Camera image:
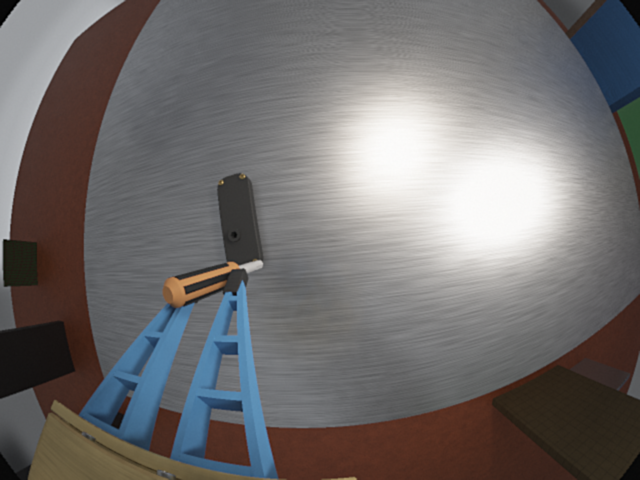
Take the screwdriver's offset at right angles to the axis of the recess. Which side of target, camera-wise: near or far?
Near.
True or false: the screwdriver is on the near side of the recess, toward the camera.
True
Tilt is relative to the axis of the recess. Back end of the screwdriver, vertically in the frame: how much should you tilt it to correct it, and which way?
10°, up
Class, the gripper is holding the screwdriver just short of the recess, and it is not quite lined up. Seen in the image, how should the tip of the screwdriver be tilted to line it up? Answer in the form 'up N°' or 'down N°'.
down 10°
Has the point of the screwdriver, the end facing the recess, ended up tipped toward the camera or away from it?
Toward the camera
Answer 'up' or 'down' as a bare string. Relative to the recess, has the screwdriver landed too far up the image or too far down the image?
down
